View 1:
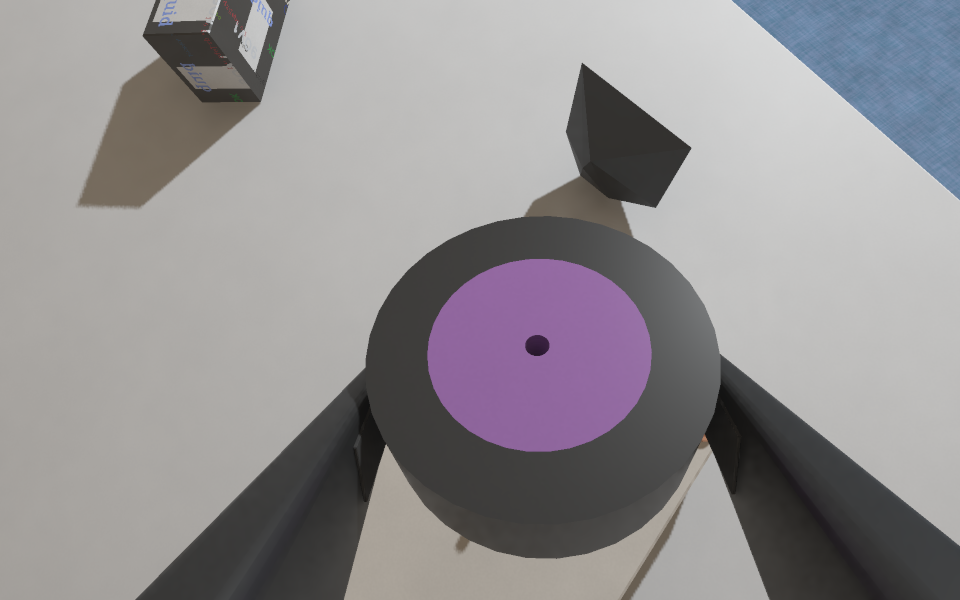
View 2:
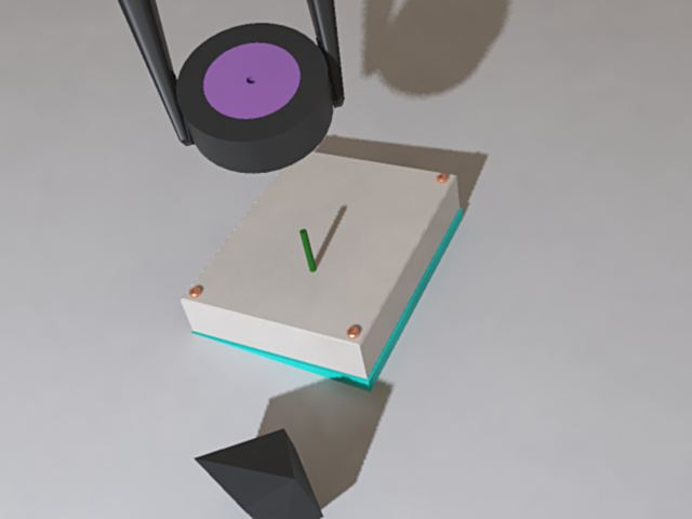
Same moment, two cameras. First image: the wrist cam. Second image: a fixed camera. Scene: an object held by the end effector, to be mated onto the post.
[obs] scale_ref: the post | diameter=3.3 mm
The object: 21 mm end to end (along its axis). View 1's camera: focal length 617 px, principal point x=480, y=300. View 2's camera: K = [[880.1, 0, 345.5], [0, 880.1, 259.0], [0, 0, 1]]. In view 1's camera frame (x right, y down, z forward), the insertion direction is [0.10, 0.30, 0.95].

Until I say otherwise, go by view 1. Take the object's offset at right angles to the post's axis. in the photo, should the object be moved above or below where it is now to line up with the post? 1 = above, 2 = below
1
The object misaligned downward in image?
Yes
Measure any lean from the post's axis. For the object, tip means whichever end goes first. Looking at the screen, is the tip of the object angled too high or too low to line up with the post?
Too low
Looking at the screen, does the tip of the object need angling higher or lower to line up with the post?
Higher
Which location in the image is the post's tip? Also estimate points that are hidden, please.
x=525, y=413
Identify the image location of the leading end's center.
x=539, y=401
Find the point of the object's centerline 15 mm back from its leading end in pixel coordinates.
x=538, y=364
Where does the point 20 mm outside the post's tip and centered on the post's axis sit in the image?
x=523, y=403
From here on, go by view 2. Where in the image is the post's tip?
x=303, y=231
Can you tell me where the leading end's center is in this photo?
x=261, y=114
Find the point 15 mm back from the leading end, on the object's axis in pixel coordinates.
x=254, y=90
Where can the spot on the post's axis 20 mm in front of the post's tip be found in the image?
x=294, y=197
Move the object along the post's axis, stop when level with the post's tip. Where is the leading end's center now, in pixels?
x=291, y=225
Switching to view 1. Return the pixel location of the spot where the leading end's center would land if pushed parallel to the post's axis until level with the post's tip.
x=541, y=432
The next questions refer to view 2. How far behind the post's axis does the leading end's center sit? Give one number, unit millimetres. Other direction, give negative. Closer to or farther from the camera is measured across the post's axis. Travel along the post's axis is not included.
6
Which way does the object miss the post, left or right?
left
